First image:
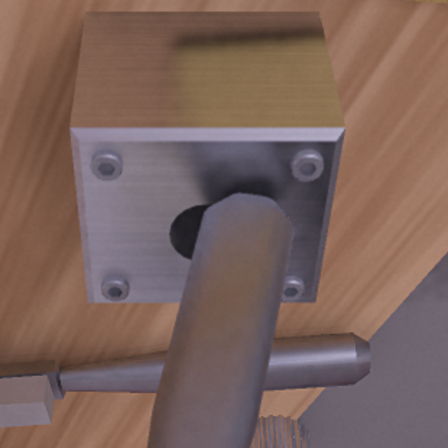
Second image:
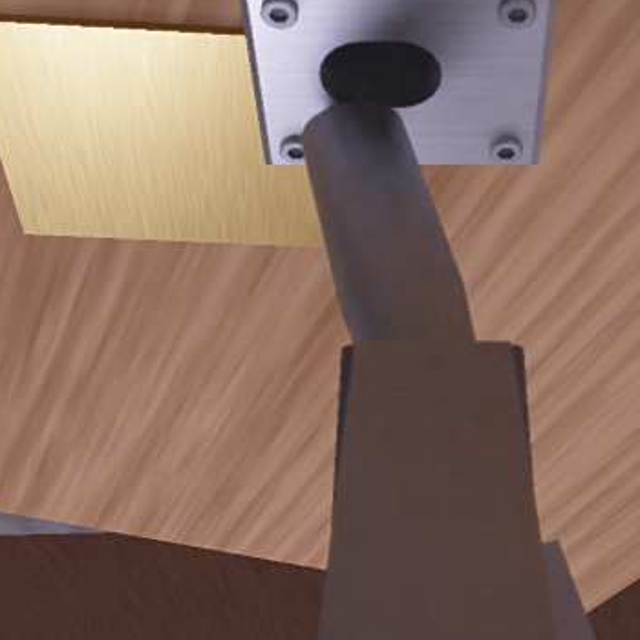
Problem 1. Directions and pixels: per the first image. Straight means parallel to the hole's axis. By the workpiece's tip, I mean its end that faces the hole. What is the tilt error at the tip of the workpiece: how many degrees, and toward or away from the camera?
9.6° toward the camera
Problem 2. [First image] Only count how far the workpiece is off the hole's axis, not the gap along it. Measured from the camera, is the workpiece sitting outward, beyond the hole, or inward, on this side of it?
Inward
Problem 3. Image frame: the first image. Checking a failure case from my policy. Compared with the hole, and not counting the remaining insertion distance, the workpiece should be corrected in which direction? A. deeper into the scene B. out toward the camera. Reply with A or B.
A
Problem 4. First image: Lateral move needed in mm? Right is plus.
-6 mm
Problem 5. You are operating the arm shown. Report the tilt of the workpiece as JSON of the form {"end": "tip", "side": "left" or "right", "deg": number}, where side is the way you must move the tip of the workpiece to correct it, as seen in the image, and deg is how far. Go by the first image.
{"end": "tip", "side": "left", "deg": 13.6}
